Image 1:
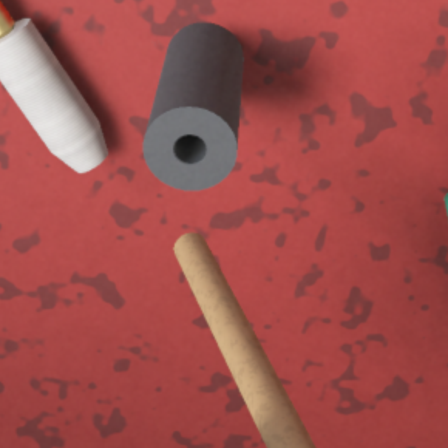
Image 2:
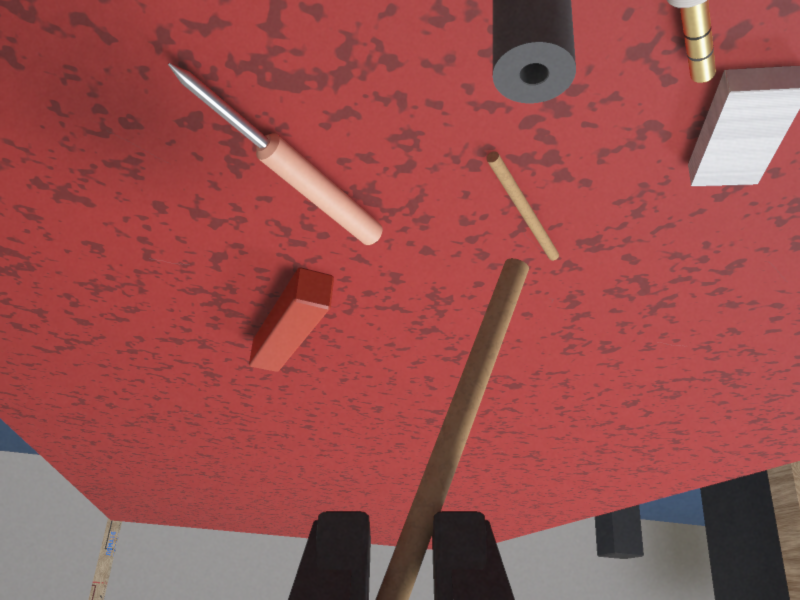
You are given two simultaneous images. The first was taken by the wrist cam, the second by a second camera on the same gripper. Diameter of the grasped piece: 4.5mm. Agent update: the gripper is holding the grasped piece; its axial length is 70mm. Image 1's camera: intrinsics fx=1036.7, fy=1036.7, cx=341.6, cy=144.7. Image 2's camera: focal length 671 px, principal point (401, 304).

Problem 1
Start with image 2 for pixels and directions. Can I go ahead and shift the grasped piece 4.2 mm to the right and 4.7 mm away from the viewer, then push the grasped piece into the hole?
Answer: No. That move goes the wrong way. Swing the grasped piece's tail end 18° to the right and 4° away from the viewer, pivoting on its tip. Shift the grasped piece 4.2 mm to the right and 4.7 mm toward the viewer. Then guide it straight in.

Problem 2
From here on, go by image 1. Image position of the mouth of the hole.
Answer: (190, 149)

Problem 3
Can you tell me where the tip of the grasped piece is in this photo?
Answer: (190, 246)

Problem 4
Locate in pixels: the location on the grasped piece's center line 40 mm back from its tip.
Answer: (285, 435)

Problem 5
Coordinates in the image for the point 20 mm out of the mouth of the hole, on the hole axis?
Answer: (181, 205)

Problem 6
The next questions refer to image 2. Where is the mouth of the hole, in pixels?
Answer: (533, 74)

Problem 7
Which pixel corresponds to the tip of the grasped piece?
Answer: (516, 265)

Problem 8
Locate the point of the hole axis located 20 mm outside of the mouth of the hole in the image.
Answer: (536, 153)

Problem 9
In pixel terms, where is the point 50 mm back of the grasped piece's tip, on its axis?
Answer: (416, 533)

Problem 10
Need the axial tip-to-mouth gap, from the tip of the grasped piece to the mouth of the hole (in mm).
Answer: 41.3 mm

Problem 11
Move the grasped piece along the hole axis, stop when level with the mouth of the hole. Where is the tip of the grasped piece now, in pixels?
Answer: (513, 92)

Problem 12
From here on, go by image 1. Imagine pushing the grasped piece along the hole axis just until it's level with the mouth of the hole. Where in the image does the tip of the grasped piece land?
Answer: (207, 121)
